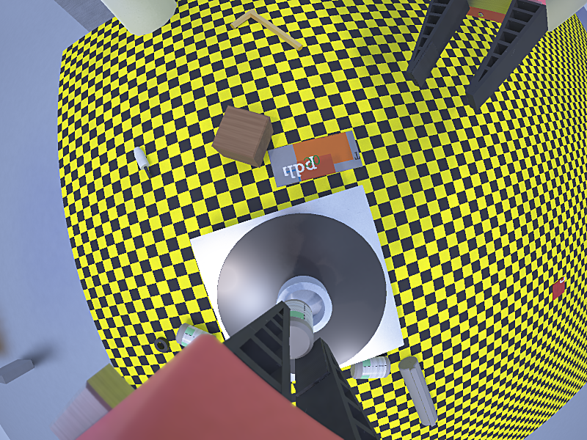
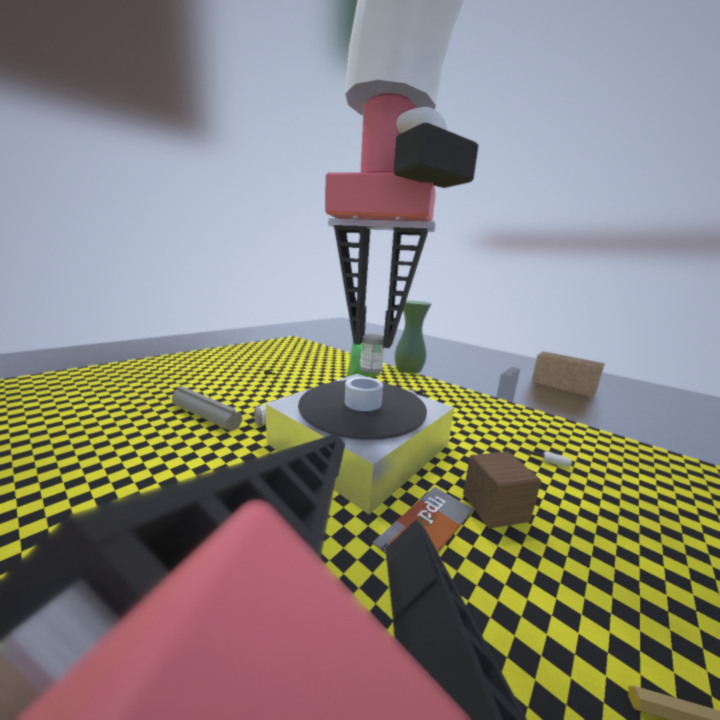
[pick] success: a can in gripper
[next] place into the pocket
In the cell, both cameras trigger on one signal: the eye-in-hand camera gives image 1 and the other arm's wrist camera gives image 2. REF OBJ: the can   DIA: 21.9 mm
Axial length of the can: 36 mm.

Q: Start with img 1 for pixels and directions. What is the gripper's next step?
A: Swing the can's back end 3° to the right and 2° toward the viewer, pivoting on its leading end. Shift the can 6 mm to the right. Then slide it straight in.
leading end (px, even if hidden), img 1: (294, 314)
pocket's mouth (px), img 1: (303, 309)
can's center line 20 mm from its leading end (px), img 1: (292, 328)
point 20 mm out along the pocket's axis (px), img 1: (305, 320)
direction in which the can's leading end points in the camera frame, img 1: [0.05, -0.04, 1.00]
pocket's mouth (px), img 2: (364, 383)
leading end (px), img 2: (371, 371)
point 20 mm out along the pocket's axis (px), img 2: (365, 364)
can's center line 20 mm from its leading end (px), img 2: (372, 351)
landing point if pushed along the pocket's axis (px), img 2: (370, 382)
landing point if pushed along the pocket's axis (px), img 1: (294, 308)
